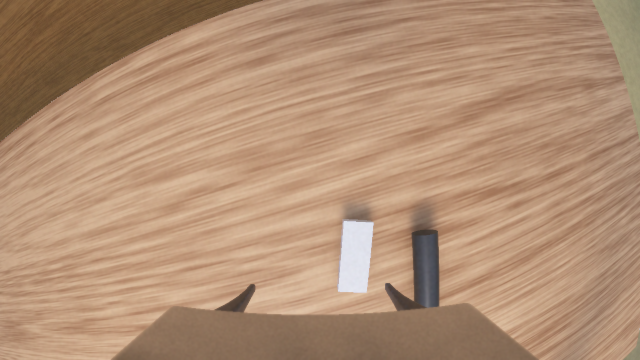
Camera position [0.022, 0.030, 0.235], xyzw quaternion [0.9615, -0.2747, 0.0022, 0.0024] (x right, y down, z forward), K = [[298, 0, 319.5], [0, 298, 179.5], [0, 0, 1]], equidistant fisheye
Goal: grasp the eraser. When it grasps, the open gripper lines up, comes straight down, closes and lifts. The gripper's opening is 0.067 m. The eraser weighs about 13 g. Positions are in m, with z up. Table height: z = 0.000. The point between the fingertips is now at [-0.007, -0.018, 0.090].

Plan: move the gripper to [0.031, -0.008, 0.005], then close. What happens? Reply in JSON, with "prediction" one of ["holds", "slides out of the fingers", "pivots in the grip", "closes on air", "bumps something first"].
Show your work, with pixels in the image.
Open fingertips: [310, 214] and [395, 212]
Their height above the table: 0.005 m
Way in: clear.
Between the pads: nothing. They close 0.002 m to the side of it.
Answer: {"prediction": "closes on air"}

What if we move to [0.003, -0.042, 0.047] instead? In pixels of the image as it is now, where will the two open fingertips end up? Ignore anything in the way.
[300, 287] and [400, 283]

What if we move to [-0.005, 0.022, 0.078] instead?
[222, 217] and [346, 218]

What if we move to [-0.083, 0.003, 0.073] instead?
[151, 299] and [248, 310]

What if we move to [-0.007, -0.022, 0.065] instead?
[267, 279] and [379, 277]
